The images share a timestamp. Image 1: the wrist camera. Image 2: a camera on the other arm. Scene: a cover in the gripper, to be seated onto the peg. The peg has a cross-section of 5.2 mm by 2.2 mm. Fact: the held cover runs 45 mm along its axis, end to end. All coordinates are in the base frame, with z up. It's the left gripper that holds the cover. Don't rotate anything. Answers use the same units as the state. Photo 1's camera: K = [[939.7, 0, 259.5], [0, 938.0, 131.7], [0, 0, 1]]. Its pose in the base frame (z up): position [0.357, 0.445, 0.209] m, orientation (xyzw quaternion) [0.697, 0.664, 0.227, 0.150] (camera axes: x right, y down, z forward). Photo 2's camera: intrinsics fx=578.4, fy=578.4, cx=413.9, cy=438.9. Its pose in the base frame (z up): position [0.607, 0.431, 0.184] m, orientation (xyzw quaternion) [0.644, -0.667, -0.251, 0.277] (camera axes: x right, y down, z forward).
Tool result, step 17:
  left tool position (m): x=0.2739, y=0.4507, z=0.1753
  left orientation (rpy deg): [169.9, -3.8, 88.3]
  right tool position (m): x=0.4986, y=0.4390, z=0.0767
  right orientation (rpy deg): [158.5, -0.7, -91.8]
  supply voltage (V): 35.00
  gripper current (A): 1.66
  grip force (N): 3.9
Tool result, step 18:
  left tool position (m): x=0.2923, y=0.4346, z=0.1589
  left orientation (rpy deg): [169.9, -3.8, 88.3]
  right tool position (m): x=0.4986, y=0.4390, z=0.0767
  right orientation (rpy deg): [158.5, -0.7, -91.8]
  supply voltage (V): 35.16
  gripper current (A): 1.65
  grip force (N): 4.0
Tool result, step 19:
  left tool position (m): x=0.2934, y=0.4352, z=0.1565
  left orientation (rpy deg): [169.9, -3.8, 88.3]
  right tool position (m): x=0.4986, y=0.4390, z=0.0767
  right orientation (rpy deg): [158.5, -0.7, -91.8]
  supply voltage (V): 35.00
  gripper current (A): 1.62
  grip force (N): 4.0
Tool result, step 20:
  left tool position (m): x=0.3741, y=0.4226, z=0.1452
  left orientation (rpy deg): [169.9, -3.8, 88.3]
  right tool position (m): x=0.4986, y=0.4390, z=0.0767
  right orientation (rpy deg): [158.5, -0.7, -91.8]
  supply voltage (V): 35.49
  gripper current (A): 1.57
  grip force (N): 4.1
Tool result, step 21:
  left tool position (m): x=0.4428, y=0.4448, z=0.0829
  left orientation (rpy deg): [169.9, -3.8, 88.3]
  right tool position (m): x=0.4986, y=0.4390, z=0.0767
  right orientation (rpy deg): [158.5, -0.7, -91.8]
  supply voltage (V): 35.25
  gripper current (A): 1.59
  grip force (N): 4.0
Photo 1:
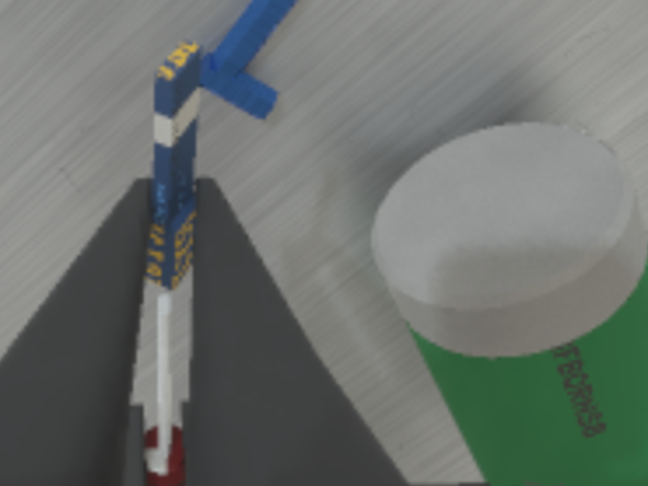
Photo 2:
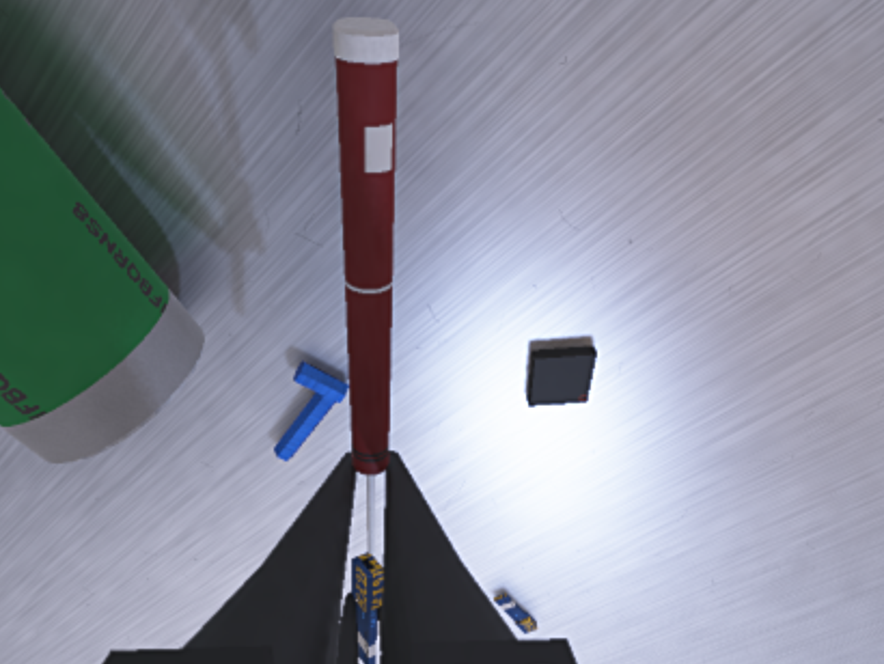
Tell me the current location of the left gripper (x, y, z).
x=0.4428, y=0.4448, z=0.0829
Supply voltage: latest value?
35.25 V
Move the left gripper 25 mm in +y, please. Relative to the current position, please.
x=0.0000, y=0.0250, z=0.0000
